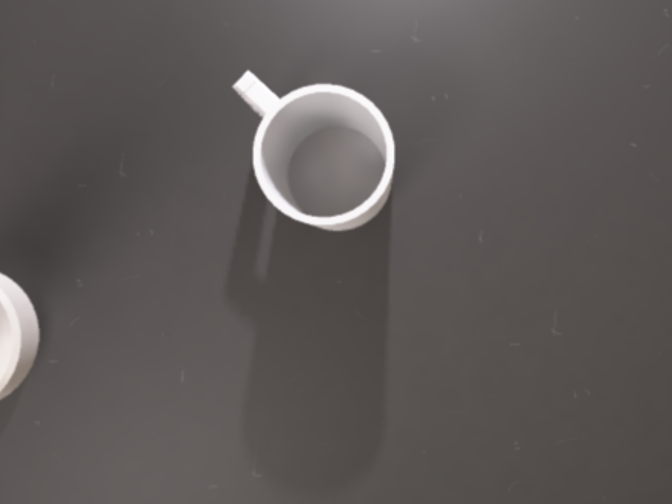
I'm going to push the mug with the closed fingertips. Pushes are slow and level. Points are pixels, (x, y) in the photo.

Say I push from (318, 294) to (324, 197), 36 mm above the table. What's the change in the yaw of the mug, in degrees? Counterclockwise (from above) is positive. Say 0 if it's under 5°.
0
